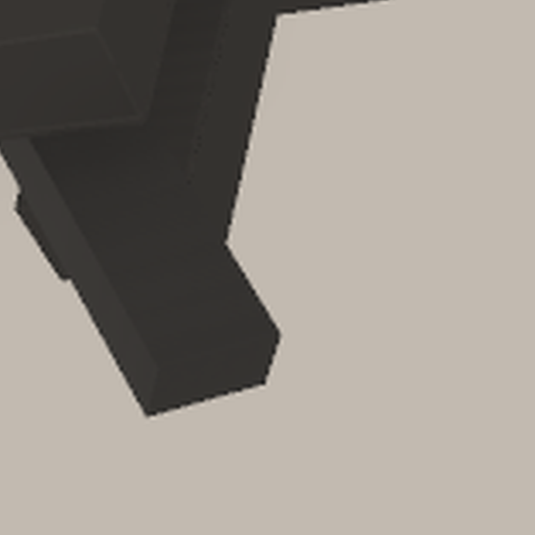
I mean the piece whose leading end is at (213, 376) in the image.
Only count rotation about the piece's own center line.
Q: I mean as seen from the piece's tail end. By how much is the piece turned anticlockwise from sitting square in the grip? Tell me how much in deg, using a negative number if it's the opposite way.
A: 29
